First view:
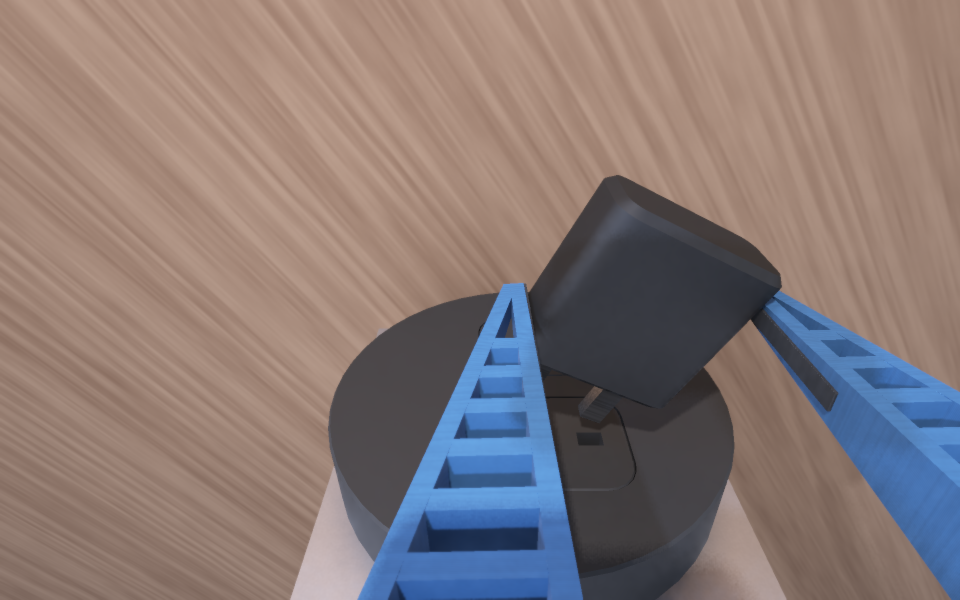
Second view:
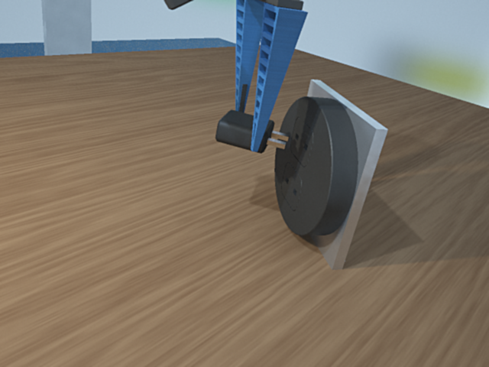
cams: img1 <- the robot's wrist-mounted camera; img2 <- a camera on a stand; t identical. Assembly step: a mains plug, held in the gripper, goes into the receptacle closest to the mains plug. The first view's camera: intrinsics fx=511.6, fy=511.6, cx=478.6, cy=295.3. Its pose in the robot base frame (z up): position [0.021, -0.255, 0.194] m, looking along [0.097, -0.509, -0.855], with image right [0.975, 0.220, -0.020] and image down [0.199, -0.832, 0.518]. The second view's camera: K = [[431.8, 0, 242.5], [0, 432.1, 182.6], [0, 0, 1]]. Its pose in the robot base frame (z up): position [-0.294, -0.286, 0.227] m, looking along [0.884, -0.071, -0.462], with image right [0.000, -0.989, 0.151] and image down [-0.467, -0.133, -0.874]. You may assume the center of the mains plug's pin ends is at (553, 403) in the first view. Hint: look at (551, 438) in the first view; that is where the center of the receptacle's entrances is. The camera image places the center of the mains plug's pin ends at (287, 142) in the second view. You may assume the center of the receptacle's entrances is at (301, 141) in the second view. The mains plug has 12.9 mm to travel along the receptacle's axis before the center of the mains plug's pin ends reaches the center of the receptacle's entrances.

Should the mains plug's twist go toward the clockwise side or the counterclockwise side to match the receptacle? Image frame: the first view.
clockwise
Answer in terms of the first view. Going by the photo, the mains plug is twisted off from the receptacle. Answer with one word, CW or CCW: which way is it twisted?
CCW
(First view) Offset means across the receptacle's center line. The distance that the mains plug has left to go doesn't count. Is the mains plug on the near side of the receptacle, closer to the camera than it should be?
No
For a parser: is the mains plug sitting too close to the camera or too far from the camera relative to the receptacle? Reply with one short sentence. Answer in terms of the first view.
It is too far from the camera.
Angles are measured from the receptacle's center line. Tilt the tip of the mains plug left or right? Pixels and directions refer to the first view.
Right
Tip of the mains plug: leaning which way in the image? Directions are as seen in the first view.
Left
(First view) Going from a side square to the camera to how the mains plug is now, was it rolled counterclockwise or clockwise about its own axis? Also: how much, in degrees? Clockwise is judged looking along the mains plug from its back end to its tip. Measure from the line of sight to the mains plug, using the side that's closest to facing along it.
32° counterclockwise
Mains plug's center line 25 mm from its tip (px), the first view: (605, 339)
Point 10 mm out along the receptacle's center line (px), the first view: (552, 413)
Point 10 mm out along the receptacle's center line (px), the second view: (290, 141)
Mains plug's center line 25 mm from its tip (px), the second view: (260, 134)
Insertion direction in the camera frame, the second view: [0.96, 0.01, 0.29]
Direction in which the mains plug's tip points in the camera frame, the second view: [0.95, 0.27, -0.12]
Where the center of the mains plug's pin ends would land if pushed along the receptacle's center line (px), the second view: (300, 142)
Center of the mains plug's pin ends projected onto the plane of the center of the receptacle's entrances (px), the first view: (551, 436)
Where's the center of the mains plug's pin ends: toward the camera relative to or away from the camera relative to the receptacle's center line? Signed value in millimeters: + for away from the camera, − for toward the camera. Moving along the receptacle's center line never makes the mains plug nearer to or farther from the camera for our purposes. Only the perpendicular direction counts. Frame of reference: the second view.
0.5
